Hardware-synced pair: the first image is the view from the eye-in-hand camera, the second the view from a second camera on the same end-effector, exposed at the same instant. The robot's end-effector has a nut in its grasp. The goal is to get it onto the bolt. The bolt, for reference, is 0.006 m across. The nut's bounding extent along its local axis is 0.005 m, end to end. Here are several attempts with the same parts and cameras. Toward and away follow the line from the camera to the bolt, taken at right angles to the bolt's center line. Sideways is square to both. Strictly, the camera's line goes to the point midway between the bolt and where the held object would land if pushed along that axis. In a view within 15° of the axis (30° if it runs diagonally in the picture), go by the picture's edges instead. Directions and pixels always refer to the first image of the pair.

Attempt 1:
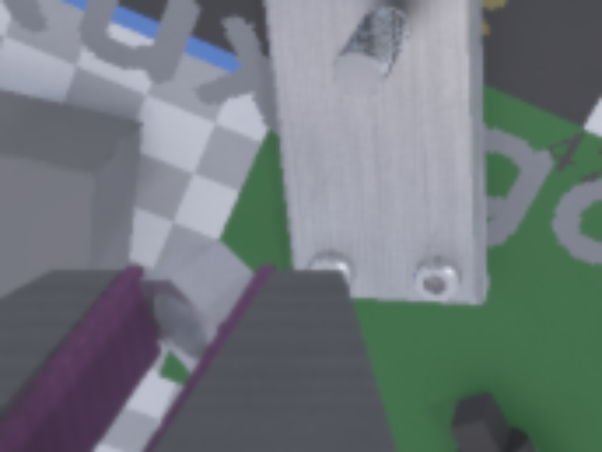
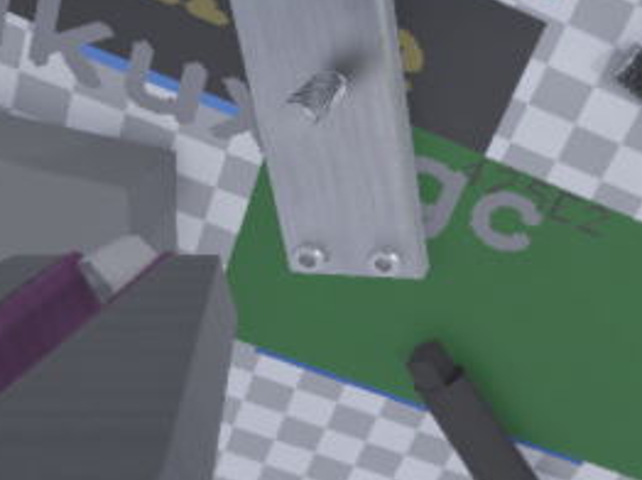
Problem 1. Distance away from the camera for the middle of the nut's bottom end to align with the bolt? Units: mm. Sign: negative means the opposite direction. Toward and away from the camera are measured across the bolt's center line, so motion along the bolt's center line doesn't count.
-4
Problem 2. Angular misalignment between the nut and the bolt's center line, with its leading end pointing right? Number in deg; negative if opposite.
22

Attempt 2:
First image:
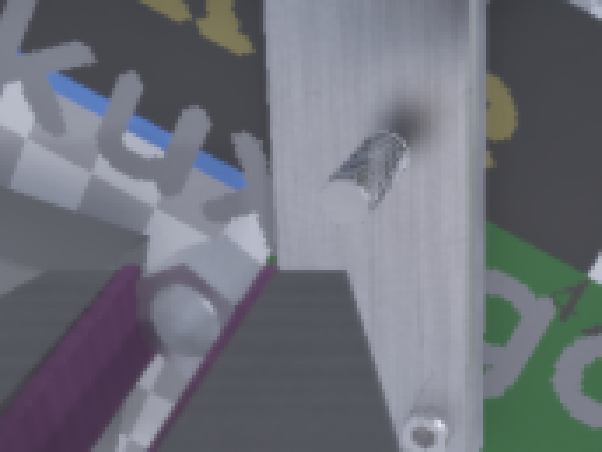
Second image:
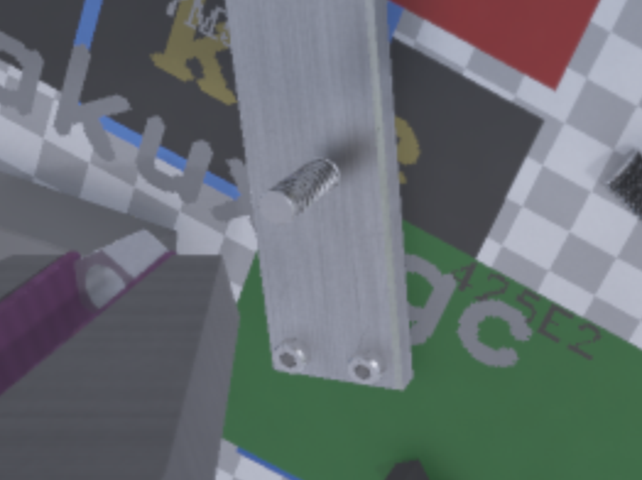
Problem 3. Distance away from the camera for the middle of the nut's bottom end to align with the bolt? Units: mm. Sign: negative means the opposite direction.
2
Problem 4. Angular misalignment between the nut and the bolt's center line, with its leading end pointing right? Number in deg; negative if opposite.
8

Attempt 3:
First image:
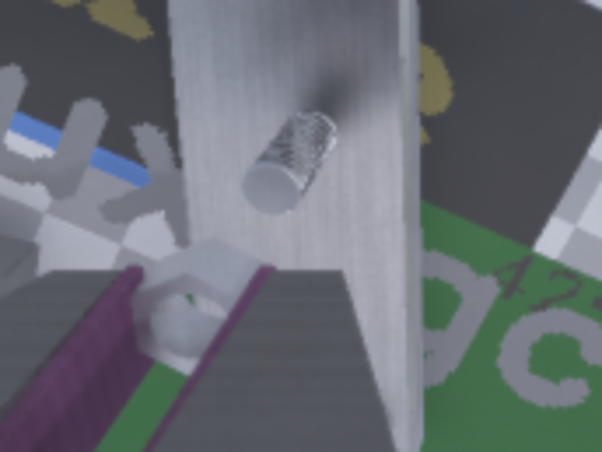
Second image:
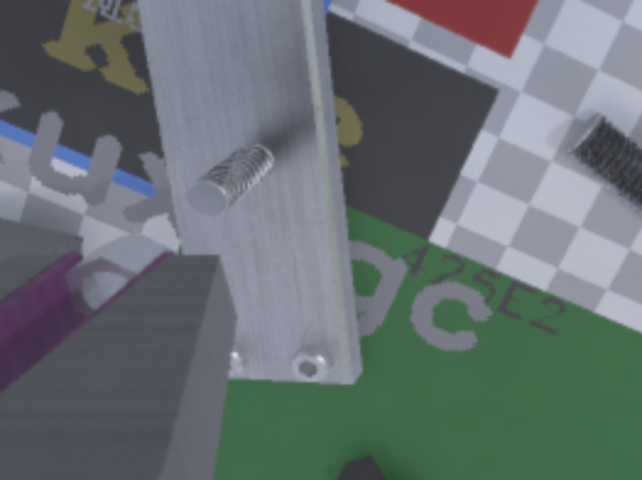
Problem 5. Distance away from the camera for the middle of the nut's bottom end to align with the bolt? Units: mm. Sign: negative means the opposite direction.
-2
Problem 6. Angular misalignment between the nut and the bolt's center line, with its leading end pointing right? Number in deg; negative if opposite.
-1

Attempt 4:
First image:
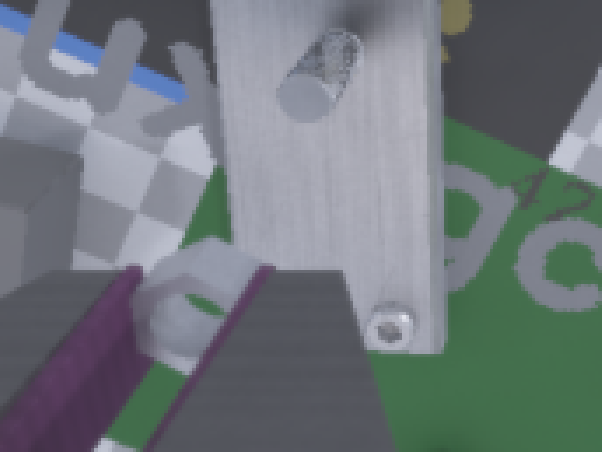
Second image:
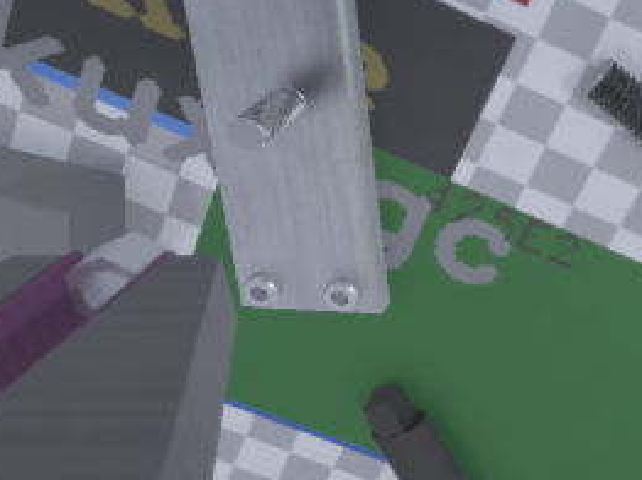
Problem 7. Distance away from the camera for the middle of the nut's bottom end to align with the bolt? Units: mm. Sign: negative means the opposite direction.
-5
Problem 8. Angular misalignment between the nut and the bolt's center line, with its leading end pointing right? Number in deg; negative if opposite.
0

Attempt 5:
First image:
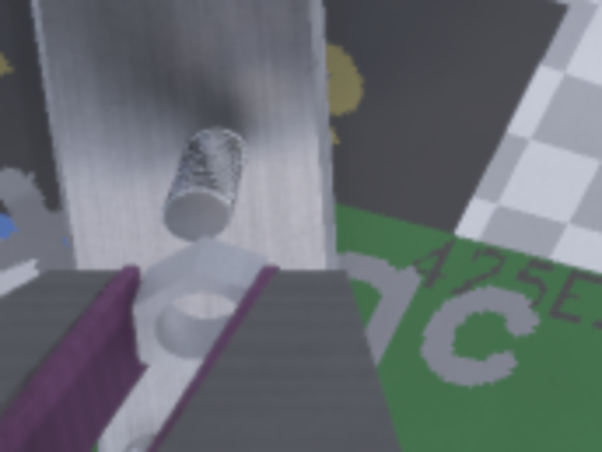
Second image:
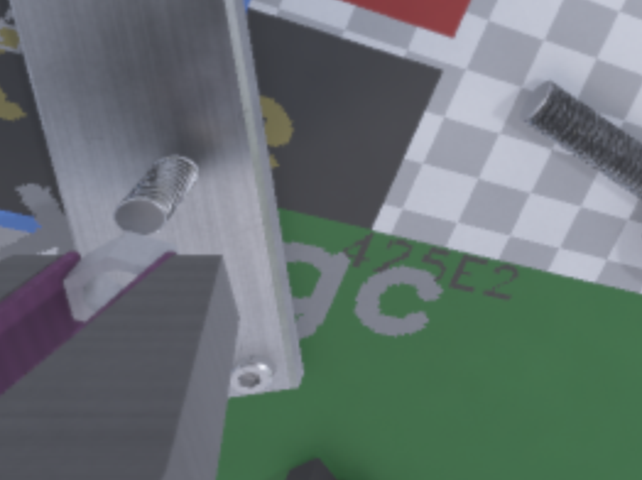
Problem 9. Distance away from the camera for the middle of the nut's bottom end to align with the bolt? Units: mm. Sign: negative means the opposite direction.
-2
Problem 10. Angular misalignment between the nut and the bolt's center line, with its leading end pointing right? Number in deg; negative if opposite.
0
